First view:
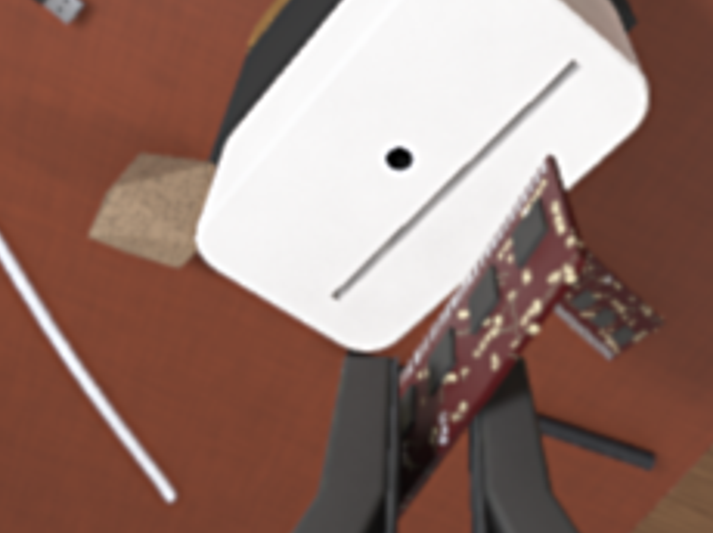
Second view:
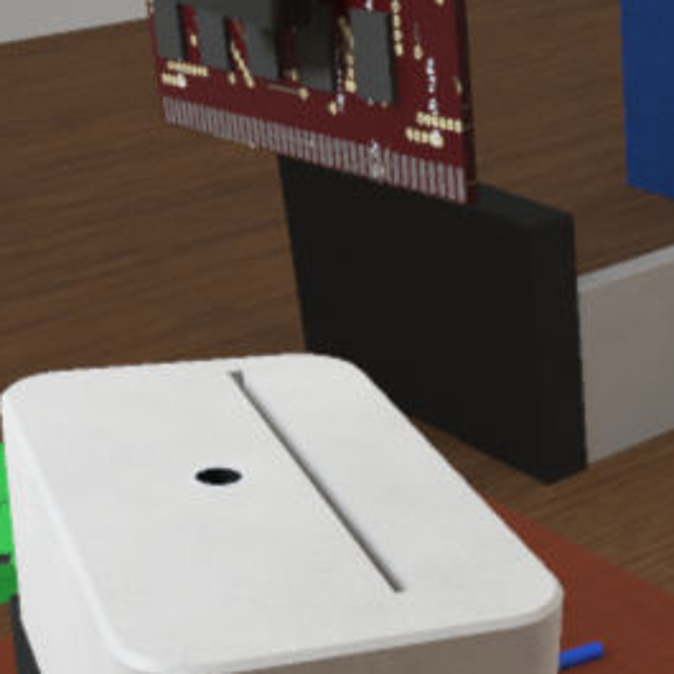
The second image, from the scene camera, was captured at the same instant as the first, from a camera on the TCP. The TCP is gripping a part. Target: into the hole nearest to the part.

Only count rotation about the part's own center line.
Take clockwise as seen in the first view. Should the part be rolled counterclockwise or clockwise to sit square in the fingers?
counterclockwise
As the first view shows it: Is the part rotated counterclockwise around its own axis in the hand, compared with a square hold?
no
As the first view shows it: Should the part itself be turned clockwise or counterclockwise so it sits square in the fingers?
counterclockwise
